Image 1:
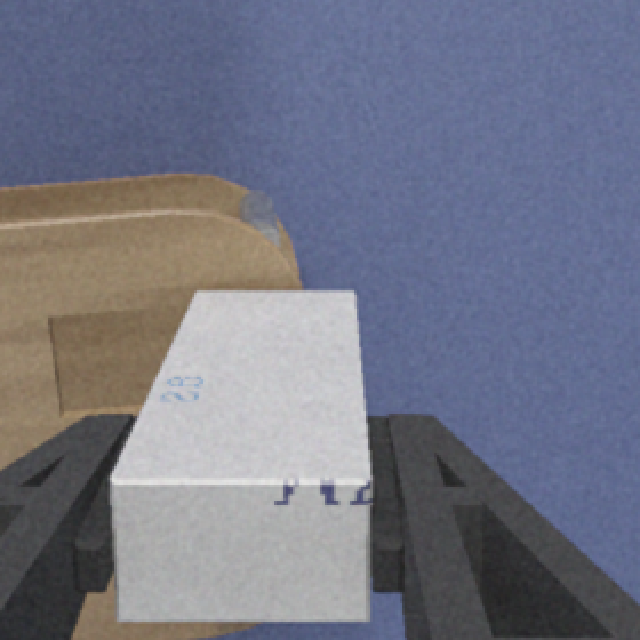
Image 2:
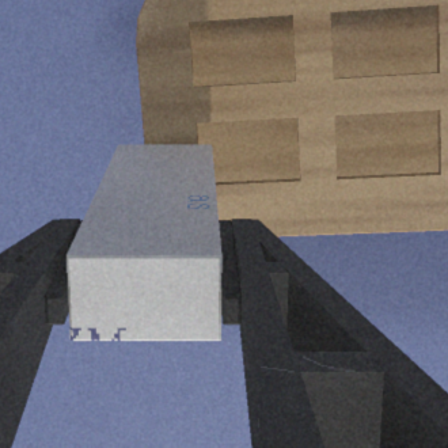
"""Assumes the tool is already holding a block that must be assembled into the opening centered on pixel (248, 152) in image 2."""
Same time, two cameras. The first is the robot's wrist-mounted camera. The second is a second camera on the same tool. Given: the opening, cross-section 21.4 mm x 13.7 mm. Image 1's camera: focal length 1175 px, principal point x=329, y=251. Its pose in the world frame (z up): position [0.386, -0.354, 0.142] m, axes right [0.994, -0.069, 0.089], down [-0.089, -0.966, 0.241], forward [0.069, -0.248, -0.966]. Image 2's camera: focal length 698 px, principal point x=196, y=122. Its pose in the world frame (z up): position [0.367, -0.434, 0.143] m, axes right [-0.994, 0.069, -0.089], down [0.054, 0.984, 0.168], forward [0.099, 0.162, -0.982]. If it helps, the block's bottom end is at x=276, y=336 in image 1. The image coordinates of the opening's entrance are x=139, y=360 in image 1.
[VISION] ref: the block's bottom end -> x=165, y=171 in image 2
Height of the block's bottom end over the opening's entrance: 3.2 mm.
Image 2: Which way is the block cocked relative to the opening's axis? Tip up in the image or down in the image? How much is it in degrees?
2 deg up

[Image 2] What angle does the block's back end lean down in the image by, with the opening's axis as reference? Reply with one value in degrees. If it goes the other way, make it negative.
2

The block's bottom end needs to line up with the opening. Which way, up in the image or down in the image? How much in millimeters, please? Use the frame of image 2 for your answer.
3.8 mm up

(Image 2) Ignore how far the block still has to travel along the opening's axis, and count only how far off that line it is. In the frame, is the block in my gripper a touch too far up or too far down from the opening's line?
down

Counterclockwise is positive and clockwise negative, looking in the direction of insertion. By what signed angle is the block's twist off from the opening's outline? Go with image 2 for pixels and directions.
-4°

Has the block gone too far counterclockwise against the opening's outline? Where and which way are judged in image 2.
No

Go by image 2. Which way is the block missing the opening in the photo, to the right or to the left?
It's missing it to the left.

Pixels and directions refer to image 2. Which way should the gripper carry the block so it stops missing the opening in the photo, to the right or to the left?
It should carry it to the right.

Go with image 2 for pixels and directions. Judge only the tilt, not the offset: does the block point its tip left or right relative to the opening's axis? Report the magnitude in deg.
5 deg left

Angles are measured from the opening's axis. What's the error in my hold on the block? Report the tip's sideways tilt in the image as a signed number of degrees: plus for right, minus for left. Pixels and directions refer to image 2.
-5°
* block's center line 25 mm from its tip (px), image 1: x=265, y=402
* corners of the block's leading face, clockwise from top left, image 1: x=197, y=290, x=354, y=290, x=354, y=381, x=199, y=381
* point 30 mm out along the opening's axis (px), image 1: x=119, y=457
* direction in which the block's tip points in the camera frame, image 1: [0.00, -0.21, 0.98]
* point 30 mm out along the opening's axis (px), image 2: x=245, y=189
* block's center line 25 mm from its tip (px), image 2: x=159, y=210
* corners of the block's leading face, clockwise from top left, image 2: x=118, y=144, x=211, y=144, x=211, y=198, x=119, y=198
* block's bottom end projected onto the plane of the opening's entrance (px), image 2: x=167, y=167
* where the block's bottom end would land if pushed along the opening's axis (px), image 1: x=275, y=328

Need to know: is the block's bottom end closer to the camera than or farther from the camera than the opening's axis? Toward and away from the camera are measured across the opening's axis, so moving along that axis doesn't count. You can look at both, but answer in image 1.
closer

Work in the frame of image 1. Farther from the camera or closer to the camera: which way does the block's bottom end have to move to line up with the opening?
farther
